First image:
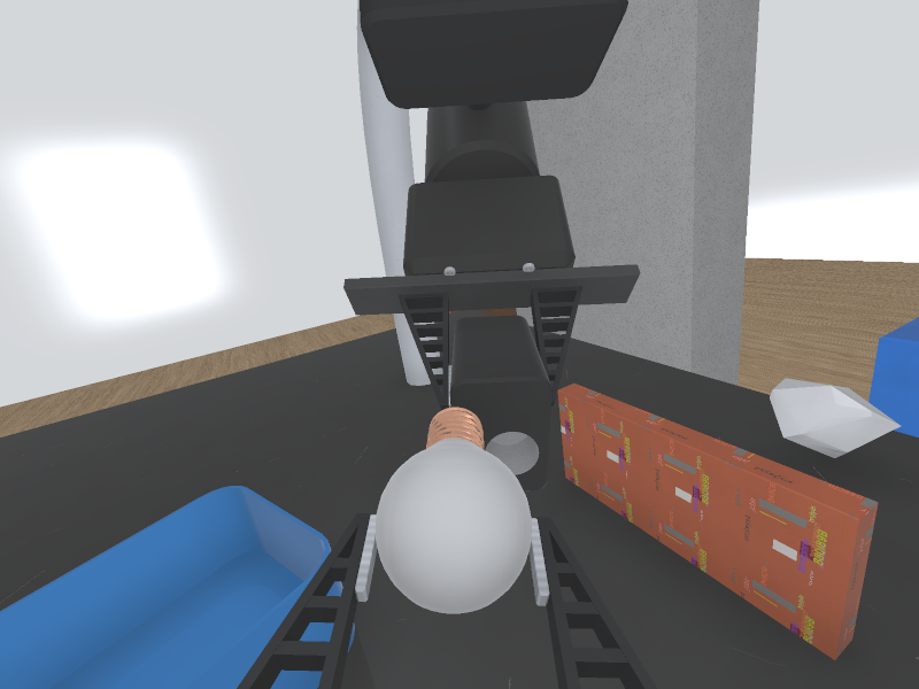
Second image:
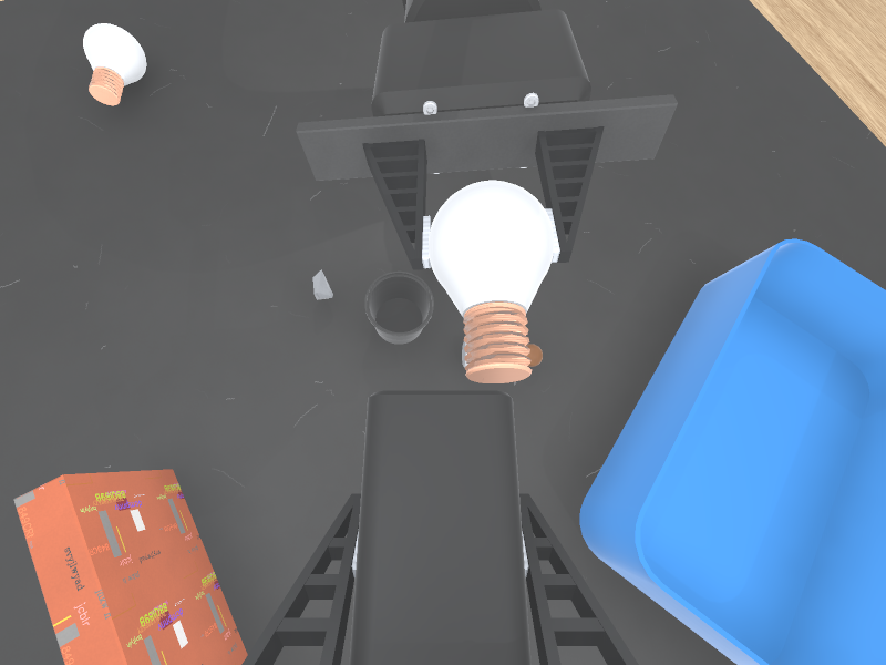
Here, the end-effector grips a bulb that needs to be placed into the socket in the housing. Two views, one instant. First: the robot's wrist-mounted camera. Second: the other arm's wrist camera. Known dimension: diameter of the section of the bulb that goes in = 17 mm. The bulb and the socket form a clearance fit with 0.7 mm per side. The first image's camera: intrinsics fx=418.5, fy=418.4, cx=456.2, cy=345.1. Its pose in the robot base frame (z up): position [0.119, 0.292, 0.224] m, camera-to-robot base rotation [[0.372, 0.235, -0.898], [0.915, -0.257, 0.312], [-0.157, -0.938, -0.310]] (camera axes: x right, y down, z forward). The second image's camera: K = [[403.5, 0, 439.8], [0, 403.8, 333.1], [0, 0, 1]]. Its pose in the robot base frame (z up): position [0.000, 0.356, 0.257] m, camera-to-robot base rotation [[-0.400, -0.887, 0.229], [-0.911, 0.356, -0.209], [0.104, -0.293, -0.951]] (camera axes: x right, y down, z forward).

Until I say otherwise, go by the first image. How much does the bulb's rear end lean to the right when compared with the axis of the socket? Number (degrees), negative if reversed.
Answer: 1

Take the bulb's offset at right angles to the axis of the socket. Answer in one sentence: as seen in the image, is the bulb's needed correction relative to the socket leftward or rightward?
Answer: Its needed correction is rightward.

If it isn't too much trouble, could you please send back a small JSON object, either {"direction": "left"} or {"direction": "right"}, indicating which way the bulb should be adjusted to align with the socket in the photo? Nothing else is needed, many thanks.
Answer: {"direction": "right"}

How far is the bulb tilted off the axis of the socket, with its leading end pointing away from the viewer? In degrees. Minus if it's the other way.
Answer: 2

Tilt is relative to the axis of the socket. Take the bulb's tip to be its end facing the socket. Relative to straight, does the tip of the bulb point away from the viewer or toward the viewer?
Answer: away

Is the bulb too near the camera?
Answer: Yes
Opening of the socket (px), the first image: (511, 454)
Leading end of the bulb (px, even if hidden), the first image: (455, 429)
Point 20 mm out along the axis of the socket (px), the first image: (518, 497)
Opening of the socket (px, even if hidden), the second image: (427, 415)
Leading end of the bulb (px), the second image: (498, 376)
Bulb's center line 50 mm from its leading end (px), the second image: (487, 211)
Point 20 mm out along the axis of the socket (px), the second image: (428, 348)
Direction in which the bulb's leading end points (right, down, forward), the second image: [0.01, 0.93, -0.36]
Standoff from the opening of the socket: 6.8 mm
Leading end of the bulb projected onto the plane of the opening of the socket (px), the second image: (500, 403)
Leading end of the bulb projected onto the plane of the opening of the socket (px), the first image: (456, 416)

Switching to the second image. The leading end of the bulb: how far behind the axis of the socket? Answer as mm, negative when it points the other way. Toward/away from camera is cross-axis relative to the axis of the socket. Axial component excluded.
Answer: -14.8

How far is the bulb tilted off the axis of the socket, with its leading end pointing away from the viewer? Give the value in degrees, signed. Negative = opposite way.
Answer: 2
